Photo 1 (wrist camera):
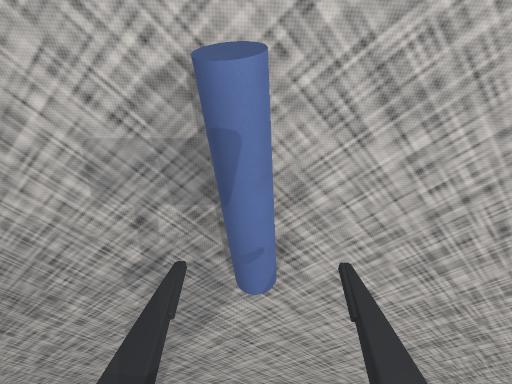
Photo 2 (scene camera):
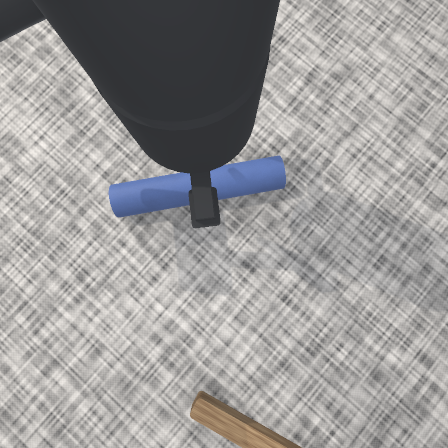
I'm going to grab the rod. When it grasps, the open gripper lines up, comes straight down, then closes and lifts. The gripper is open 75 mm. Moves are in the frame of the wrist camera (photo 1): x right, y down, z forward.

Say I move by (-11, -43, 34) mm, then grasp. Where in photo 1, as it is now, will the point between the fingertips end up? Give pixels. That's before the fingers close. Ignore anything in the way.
(243, 180)

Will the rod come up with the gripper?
Yes.

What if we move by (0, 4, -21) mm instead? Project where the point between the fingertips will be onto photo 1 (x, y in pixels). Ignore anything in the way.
(263, 287)

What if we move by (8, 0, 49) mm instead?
(272, 245)
